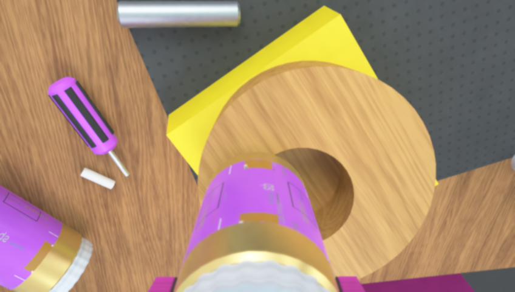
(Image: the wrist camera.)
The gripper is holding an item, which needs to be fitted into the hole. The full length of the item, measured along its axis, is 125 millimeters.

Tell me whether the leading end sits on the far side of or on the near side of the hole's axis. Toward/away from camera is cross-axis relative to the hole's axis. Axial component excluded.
Near side
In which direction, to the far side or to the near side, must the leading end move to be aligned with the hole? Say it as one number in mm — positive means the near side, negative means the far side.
-5
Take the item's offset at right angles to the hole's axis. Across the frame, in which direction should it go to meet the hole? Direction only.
right
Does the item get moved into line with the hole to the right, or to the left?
right
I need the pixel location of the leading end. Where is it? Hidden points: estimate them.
(256, 198)
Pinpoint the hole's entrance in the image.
(300, 198)
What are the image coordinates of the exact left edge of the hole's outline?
(247, 205)
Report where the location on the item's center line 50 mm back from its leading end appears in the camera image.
(256, 239)
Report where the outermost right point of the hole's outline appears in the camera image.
(353, 191)
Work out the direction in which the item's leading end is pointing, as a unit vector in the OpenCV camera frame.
[0.00, -0.29, 0.96]
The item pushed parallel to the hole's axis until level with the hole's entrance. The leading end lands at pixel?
(256, 197)
